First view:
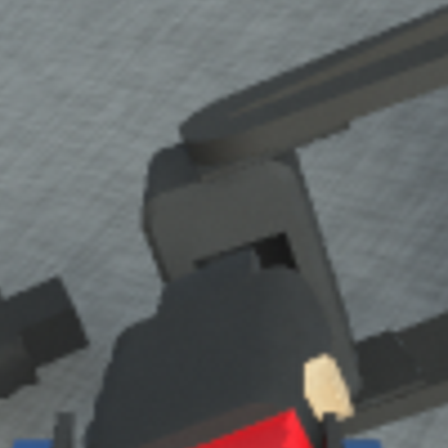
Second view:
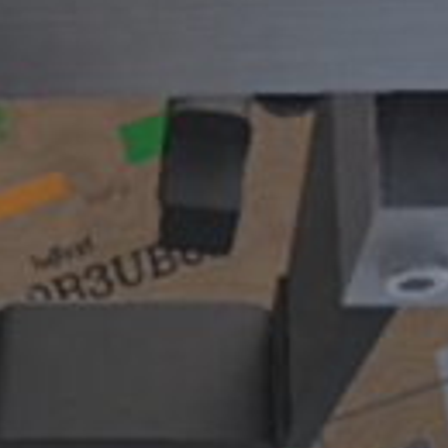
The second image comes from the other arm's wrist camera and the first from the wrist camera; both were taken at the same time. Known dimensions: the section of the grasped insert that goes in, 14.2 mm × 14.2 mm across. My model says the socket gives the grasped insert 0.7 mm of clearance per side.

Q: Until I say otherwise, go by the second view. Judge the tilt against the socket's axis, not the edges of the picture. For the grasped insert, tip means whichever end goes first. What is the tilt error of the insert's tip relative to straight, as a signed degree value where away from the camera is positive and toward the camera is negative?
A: -3°
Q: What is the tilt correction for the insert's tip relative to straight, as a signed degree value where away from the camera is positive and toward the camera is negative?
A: +3°
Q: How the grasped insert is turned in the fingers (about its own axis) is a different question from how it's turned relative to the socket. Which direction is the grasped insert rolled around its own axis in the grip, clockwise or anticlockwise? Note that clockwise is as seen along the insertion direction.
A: Anticlockwise
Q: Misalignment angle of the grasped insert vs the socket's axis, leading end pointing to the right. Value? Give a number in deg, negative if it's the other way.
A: -3
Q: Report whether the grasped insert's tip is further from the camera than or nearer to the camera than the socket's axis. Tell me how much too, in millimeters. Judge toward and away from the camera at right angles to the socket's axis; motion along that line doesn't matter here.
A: Further, 1.8 mm
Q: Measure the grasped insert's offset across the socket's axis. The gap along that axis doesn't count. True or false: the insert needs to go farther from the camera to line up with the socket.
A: False
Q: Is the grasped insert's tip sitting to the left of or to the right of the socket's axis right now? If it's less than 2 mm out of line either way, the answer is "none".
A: Right
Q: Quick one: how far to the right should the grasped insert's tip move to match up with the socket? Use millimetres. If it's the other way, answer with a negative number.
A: -7.5
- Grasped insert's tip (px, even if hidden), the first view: (228, 306)
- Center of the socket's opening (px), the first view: (254, 288)
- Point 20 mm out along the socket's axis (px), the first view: (256, 340)
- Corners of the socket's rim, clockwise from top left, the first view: (193, 260), (285, 231), (313, 316), (223, 344)
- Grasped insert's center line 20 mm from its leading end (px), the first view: (219, 360)
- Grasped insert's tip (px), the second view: (197, 231)
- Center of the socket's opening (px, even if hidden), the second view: (154, 329)
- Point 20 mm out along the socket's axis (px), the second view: (156, 233)
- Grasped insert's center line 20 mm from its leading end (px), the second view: (203, 149)
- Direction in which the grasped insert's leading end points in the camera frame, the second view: [-0.10, 0.87, -0.49]
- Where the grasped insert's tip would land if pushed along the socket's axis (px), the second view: (197, 335)
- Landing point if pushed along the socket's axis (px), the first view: (227, 251)
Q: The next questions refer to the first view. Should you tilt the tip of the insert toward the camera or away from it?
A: toward
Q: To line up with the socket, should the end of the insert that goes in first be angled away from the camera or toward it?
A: toward
